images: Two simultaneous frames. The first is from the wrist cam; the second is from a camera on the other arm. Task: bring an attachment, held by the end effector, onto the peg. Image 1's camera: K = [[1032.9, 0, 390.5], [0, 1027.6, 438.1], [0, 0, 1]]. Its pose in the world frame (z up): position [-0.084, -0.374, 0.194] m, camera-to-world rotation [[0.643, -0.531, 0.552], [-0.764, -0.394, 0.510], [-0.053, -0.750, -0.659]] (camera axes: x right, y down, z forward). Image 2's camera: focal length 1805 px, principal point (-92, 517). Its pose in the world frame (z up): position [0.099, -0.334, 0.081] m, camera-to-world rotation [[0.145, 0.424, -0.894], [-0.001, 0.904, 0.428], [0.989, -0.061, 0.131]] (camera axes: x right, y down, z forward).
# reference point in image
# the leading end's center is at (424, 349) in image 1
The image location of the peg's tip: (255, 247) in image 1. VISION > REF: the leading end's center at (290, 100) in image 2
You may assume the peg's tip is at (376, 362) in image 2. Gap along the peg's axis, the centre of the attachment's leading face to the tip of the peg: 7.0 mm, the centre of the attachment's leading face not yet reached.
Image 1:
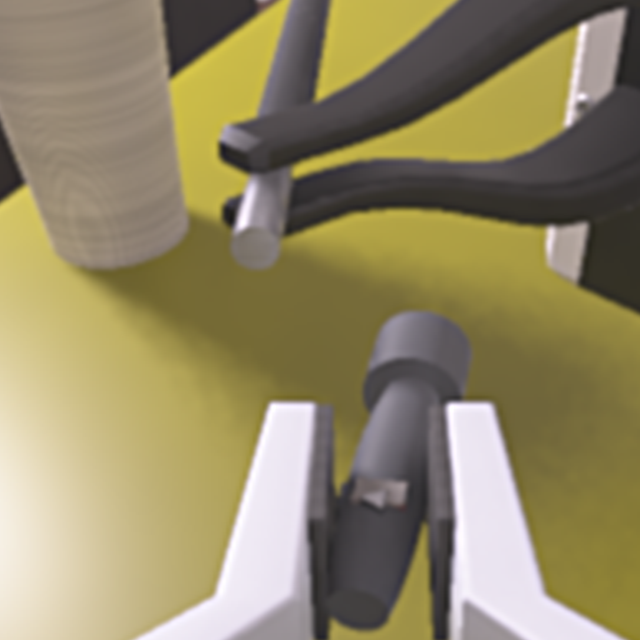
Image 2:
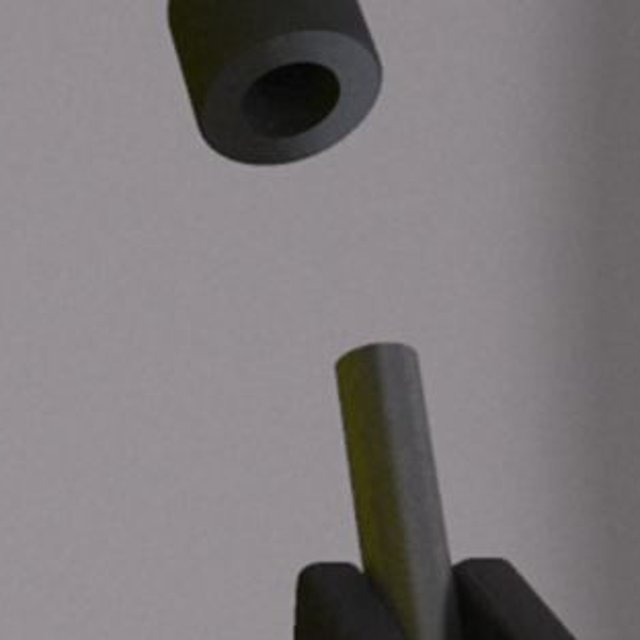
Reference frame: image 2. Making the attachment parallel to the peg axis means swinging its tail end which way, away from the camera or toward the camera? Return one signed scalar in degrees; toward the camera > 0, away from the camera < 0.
+8

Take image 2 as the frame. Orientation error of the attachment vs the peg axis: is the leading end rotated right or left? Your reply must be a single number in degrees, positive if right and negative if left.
+8

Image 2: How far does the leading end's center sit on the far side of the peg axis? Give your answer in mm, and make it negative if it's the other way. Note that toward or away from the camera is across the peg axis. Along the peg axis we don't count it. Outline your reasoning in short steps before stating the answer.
Image 2: leading end at (290, 100), peg at (376, 362)
Image 1: leading end at (424, 349), peg at (255, 247)
Let g be the gap along the axis, d the offset away from image 2's camera, and s the offset to the right in image 2
s ≈ -3.1 mm
In image 2 it looks 16.6 mm out along the axis: 0.89 g - 0.46 d - 0.01 s = 16.6
In image 1 it looks 22.3 mm across the axis (right is positive): -1.0 d + 0.05 s = 22.3
Solving: g = 7.0 mm, d = -22.5 mm
Final answer: -22.5
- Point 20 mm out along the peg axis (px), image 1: (235, 332)
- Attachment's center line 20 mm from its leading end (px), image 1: (396, 459)
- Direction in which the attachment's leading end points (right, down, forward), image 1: [0.17, -0.65, 0.74]
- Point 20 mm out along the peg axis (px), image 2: (341, 127)
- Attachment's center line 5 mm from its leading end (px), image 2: (271, 45)
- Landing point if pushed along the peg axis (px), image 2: (303, 197)
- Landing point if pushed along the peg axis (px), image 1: (422, 320)

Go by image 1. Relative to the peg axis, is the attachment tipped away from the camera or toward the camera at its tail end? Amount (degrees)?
6° away
